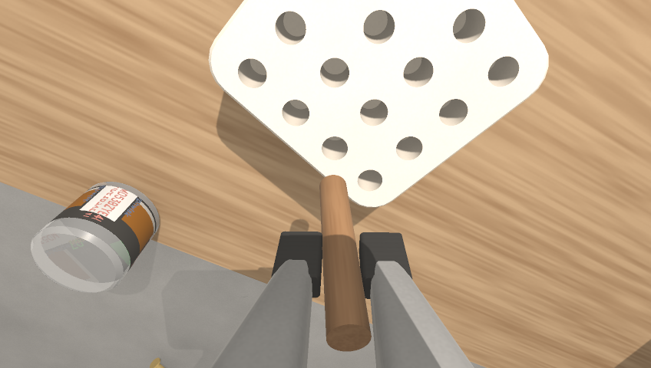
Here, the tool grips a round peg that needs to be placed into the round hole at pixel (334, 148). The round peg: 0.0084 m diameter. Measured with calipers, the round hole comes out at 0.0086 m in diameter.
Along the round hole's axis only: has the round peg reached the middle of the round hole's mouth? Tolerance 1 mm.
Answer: no
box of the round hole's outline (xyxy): [321, 136, 347, 160]
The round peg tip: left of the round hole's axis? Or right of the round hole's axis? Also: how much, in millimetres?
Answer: left, 0.3 mm
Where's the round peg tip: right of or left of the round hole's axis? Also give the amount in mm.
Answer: left, 0.3 mm
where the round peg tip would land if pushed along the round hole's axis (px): (333, 167)
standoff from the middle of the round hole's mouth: 12.8 mm
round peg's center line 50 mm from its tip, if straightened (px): (329, 325)
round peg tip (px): (332, 186)
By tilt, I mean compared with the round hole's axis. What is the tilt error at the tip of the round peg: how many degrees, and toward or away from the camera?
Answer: 2.0° toward the camera
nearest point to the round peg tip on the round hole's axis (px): (334, 166)
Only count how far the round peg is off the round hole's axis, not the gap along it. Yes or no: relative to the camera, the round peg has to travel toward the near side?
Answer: Yes
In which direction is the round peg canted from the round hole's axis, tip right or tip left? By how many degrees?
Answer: left, 4.1°
